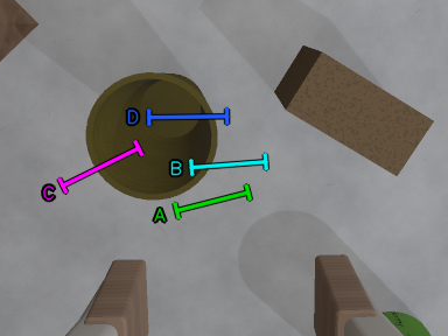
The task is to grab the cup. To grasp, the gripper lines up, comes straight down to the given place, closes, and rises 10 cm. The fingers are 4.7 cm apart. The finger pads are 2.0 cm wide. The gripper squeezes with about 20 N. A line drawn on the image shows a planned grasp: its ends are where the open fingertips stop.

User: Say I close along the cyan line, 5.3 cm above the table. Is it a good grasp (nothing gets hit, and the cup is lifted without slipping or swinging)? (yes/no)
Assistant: no
